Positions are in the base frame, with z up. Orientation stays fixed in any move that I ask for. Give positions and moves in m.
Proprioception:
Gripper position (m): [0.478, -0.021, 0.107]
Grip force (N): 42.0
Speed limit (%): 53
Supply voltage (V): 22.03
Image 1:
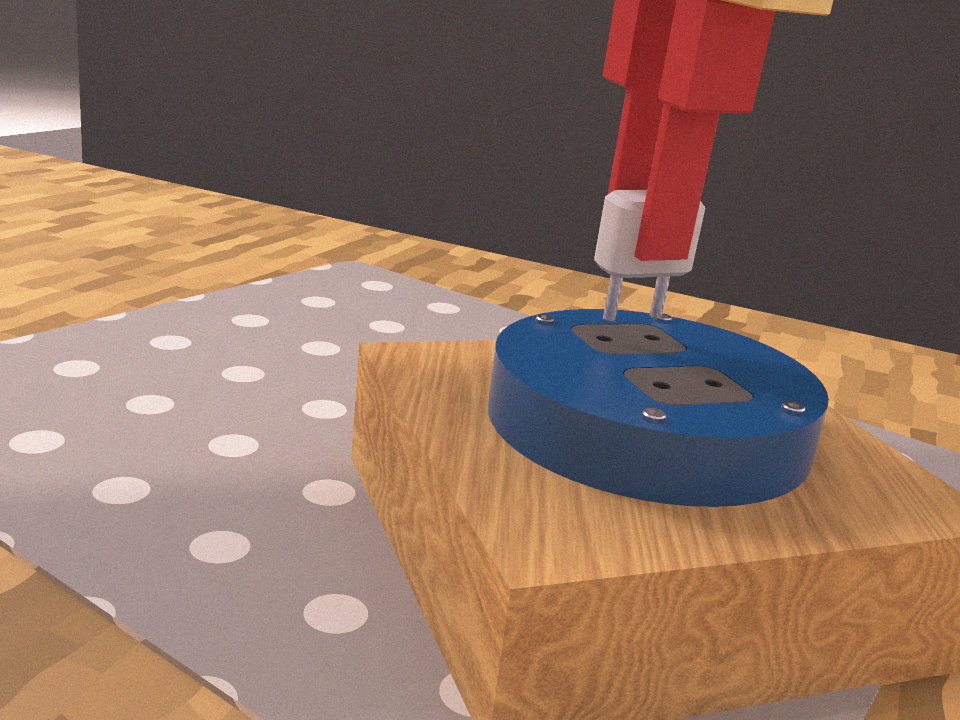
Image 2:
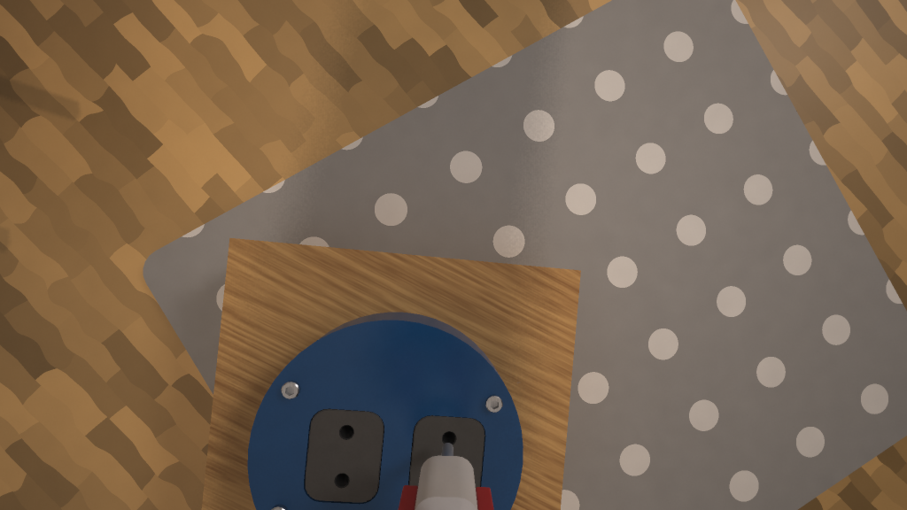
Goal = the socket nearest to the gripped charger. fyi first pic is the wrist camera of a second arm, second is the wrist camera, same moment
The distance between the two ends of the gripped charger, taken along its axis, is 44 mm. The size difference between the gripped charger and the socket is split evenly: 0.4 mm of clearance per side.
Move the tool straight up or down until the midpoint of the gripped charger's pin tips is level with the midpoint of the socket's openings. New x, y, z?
[0.478, -0.021, 0.100]
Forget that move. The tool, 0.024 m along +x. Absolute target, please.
[0.502, -0.021, 0.107]
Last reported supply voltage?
22.03 V
